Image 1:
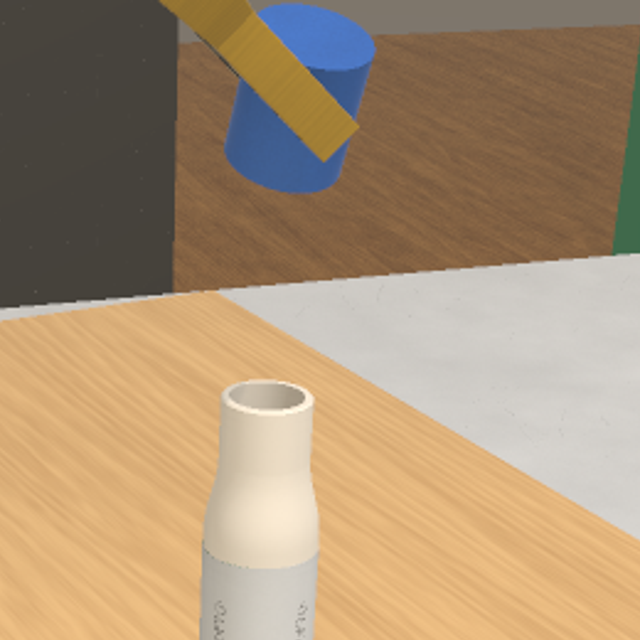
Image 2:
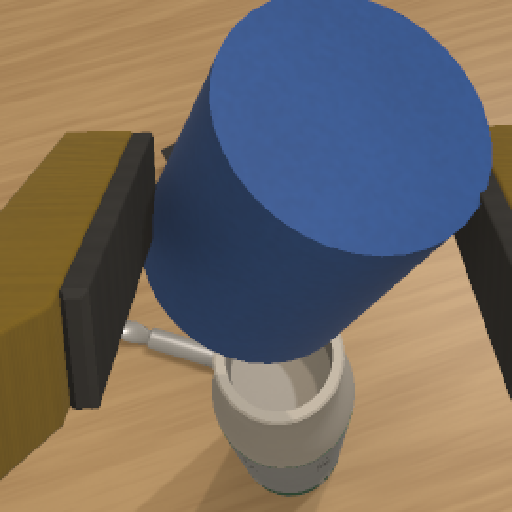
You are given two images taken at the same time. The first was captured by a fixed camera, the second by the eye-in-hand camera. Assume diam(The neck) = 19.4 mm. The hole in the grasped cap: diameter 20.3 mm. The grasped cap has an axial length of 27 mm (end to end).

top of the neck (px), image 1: (267, 395)
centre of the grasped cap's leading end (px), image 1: (282, 159)
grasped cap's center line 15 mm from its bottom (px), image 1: (299, 92)
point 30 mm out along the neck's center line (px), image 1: (273, 255)
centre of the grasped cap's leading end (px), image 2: (256, 247)
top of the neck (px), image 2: (278, 354)
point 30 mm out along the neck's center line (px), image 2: (271, 303)
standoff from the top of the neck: 48.9 mm
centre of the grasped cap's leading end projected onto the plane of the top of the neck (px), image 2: (272, 347)
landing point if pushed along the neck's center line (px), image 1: (271, 394)

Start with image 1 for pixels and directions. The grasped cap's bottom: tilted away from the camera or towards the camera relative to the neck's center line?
away

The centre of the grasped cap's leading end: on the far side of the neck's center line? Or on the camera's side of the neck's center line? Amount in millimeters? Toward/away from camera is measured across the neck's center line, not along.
1.1 mm to the far side

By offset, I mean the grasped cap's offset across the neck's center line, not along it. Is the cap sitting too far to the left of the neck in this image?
No

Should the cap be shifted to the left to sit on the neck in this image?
Yes

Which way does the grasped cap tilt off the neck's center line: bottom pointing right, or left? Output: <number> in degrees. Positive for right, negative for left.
-10

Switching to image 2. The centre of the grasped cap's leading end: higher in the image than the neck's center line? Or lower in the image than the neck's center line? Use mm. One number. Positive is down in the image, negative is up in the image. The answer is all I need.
-1.0
